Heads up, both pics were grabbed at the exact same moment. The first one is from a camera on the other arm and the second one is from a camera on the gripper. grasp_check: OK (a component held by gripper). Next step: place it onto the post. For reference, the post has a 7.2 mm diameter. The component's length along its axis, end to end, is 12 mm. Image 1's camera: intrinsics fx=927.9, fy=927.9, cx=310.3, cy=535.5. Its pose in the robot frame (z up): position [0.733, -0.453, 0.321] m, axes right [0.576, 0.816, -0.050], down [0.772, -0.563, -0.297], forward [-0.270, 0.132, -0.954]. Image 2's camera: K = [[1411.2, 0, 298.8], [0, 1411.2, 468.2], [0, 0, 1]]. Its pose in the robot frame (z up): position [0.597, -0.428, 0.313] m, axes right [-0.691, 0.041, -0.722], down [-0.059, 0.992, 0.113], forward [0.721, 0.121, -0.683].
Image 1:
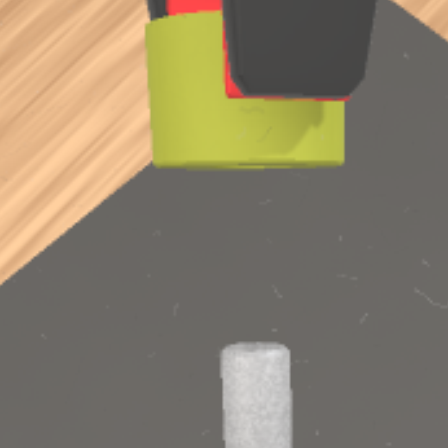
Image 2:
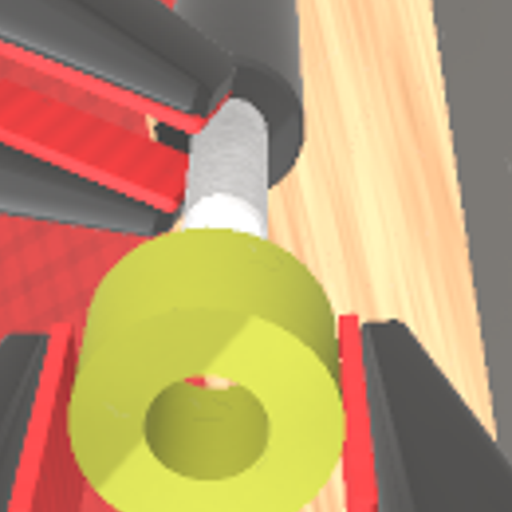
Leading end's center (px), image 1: x=249, y=166
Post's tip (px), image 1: x=255, y=346
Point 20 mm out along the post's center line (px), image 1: x=249, y=139
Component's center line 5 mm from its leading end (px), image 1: x=247, y=110
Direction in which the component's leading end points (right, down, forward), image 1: [0.01, 0.94, 0.34]
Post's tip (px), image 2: x=224, y=237
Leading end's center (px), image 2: x=212, y=340
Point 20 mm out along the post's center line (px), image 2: x=217, y=359
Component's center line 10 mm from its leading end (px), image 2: x=207, y=413
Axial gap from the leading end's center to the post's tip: 17.5 mm
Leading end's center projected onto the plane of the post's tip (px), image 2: x=218, y=235
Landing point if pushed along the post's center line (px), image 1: x=254, y=347

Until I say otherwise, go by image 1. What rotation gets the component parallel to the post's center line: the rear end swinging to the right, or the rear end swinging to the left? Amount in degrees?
0.0 degrees

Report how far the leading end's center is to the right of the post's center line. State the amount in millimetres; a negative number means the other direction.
-0.1

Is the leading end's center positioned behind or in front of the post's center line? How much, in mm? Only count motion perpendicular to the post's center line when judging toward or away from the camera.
In front, 0.5 mm

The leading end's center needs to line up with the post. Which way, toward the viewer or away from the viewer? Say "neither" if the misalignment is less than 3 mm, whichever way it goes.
neither
